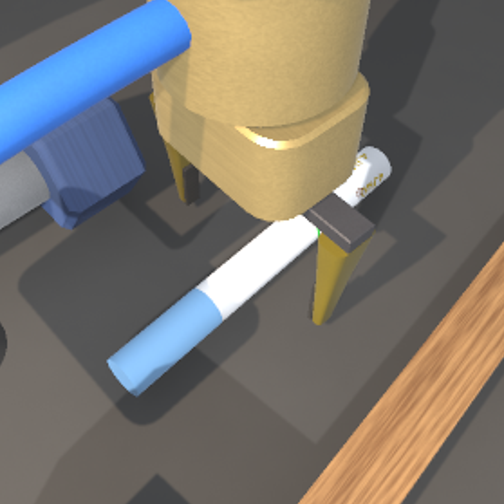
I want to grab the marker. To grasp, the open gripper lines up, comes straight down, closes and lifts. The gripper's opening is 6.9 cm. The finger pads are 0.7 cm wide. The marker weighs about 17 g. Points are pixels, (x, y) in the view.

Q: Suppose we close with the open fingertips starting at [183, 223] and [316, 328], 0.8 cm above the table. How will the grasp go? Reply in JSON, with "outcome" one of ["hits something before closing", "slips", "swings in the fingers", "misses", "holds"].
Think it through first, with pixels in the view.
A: Way in: clear.
The fingers overlap it by 0.9 cm from their tips.
Width at the pads: 1.5 cm
Once gripped, the pads press on it head-on.
Weight: about 17 g
Center of mass: [262, 258], 0.9 cm horizontally from the middle of where it's gripped
The pads can hold that.
Answer: {"outcome": "holds"}
